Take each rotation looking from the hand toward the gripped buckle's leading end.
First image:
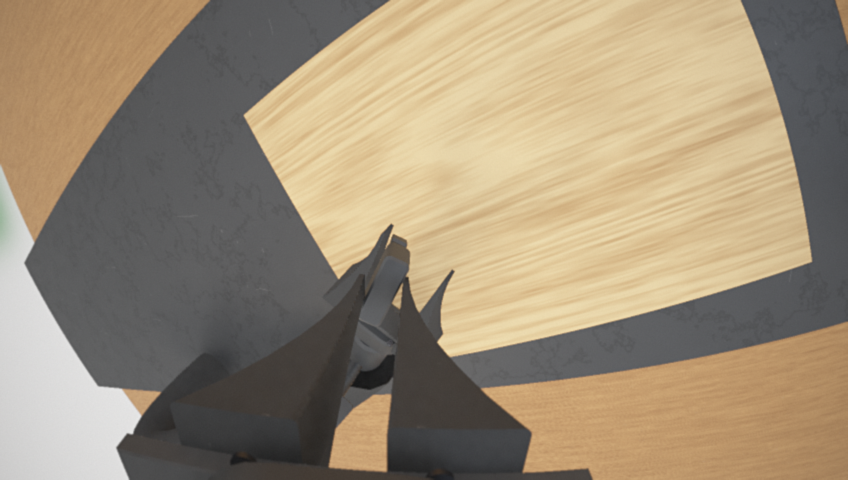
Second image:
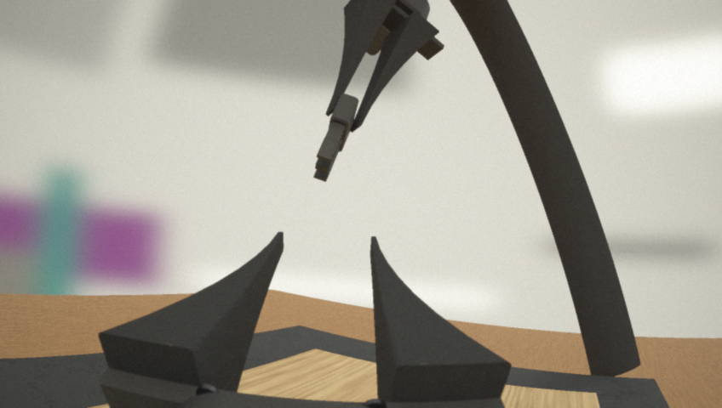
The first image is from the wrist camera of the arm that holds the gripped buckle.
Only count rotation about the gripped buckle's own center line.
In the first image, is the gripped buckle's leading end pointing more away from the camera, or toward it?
away
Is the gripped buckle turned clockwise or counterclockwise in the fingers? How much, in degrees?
24 deg clockwise
